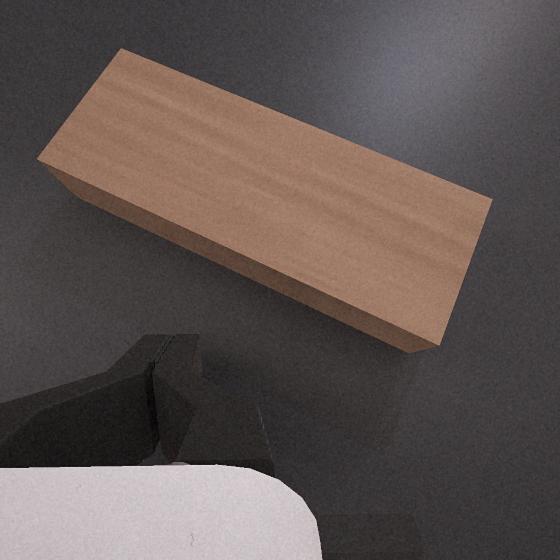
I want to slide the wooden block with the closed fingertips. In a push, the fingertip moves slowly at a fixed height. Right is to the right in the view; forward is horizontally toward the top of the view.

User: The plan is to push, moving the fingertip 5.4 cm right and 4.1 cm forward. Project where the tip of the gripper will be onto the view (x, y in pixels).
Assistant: (352, 242)

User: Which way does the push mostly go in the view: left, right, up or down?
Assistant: right

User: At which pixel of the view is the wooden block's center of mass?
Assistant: (262, 198)

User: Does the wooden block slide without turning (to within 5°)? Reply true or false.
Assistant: false
